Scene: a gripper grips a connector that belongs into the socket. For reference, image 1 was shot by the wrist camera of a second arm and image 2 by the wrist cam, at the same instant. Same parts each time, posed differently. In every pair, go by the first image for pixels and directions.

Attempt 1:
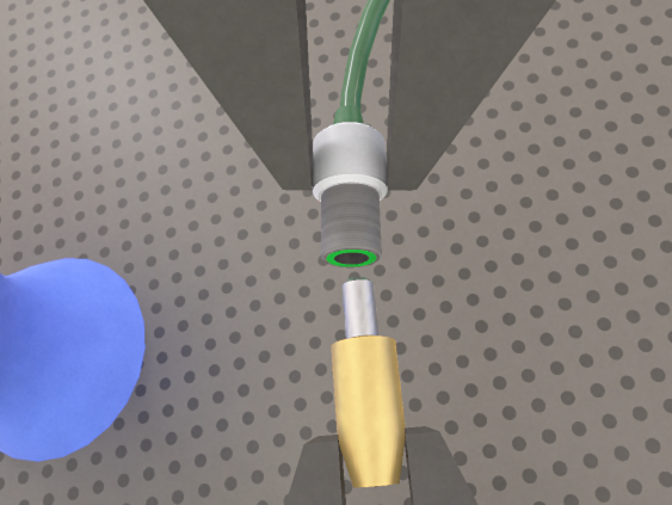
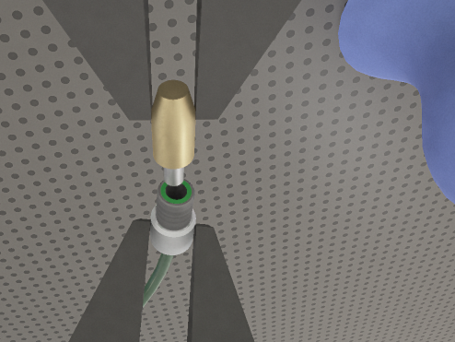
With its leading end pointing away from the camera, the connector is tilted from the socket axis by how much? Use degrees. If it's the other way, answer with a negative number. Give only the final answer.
0

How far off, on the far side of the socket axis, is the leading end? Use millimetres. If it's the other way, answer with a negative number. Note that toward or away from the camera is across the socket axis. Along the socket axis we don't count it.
+0.8

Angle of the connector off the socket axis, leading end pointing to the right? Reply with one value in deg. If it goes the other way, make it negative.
-4

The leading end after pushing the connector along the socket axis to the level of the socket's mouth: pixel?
(356, 259)

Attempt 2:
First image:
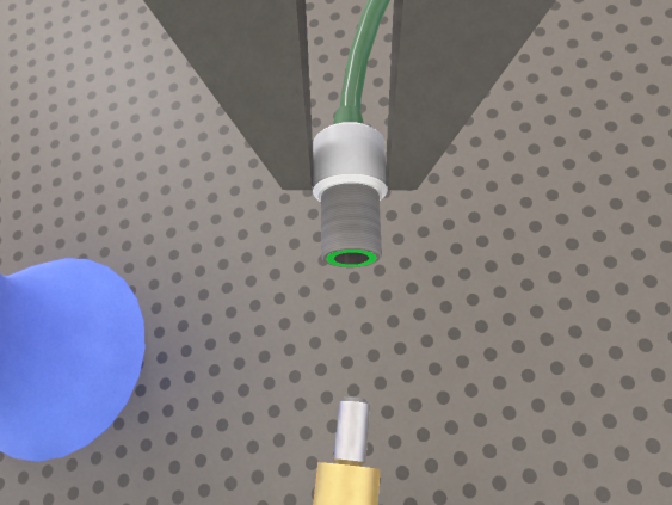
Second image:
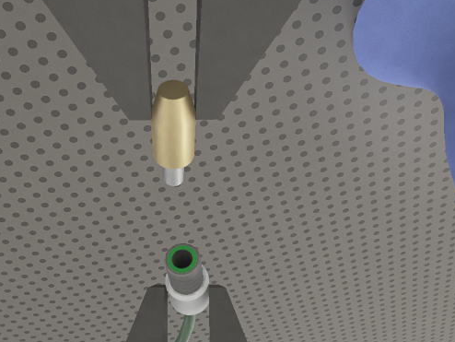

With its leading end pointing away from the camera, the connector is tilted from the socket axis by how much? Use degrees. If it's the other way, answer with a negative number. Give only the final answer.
0

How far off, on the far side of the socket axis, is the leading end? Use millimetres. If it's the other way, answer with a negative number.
+11.7

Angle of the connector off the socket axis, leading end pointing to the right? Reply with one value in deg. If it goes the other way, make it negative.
+7

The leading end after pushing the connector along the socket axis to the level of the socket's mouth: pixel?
(352, 279)

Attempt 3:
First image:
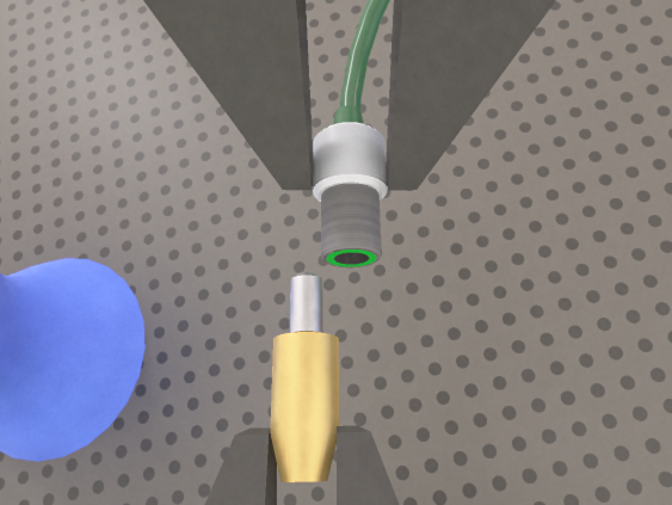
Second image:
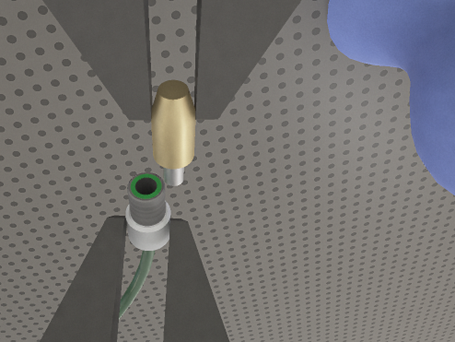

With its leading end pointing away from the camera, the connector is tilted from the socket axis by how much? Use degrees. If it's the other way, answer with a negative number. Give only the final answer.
0

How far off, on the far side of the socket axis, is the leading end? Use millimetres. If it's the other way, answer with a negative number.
+0.4

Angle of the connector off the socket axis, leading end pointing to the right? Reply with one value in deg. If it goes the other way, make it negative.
0

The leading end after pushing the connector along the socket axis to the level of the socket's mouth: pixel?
(306, 259)

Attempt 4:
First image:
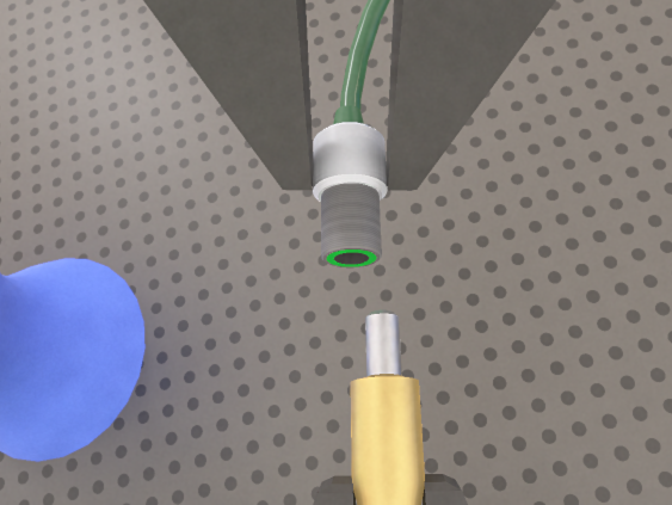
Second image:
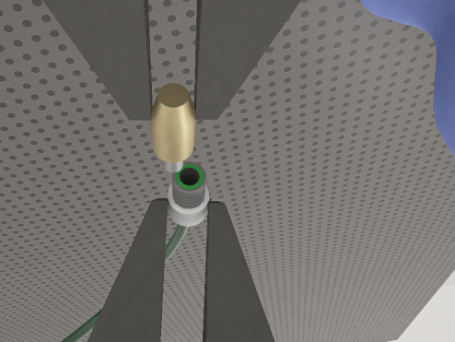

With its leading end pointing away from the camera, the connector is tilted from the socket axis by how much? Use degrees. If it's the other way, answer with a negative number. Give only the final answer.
0

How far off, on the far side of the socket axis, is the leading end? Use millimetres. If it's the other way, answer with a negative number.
-2.0

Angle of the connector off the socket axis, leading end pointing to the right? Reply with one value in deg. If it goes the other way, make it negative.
0

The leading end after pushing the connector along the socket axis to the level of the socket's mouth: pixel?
(379, 253)
